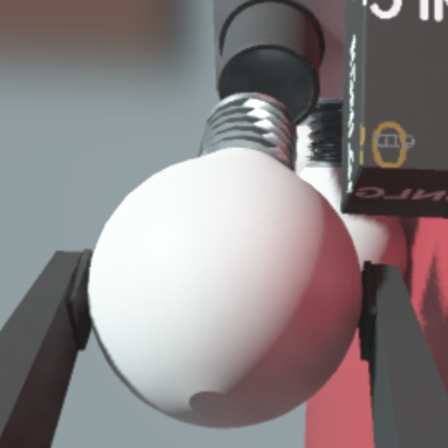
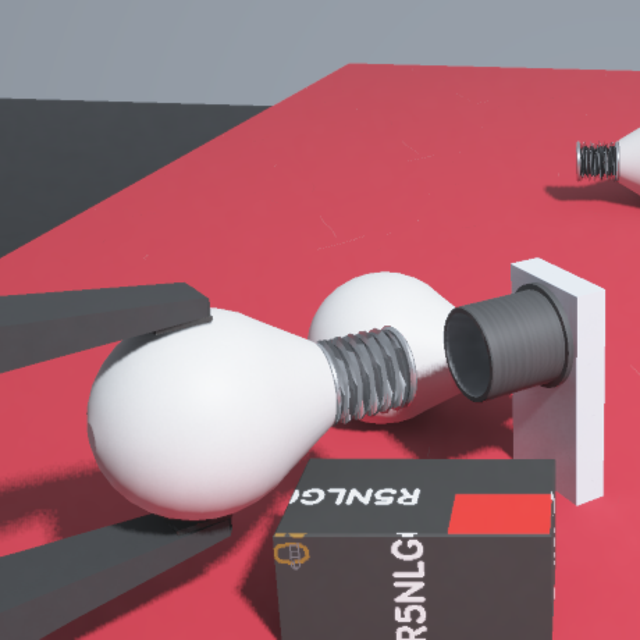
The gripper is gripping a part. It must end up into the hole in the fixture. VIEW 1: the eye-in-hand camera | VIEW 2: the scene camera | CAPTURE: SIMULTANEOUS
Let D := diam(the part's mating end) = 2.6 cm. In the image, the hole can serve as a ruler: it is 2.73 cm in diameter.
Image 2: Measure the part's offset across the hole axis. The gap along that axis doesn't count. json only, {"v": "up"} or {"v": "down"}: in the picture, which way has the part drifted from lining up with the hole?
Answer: {"v": "up"}
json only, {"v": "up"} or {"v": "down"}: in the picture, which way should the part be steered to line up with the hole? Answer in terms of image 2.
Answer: {"v": "down"}
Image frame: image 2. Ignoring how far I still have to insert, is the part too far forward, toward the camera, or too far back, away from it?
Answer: It's too far forward.
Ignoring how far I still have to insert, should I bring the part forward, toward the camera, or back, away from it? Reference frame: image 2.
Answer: I should bring it back.
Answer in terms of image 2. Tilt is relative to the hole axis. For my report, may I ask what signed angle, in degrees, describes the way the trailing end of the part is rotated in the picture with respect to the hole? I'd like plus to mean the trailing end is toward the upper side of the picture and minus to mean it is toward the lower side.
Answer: +2°
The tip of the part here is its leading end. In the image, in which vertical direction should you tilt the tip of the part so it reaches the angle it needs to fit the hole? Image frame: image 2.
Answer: Up
